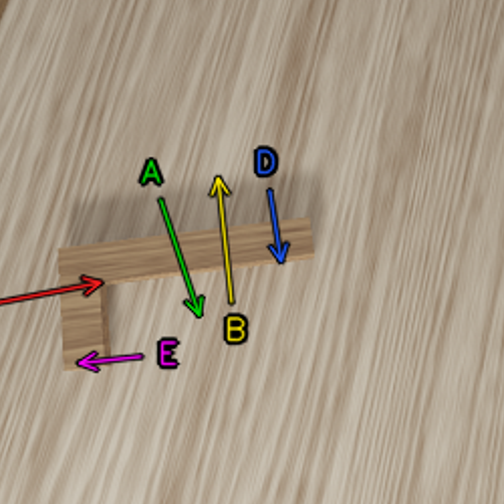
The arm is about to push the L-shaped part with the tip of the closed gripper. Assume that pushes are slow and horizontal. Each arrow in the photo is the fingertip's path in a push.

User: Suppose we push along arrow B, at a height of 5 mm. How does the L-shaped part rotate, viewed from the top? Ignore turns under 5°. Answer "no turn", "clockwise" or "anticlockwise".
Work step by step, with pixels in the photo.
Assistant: The push goes from (231, 302) to (218, 178).
In the photo, it goes mostly up.
The center of mass is at (163, 270).
The push's line passes right of the center of mass.
Pushing up, right of the center of mass, turns it counterclockwise.
Answer: anticlockwise
